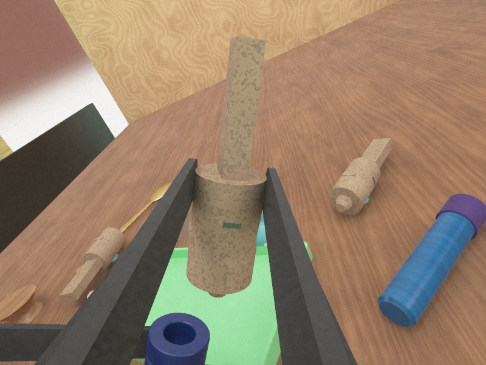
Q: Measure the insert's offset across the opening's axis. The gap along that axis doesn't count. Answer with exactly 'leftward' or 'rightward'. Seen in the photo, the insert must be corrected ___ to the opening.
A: leftward

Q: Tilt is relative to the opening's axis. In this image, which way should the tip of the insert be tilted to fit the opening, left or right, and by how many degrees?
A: Left, 4 degrees

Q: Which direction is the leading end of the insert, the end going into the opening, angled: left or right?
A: right
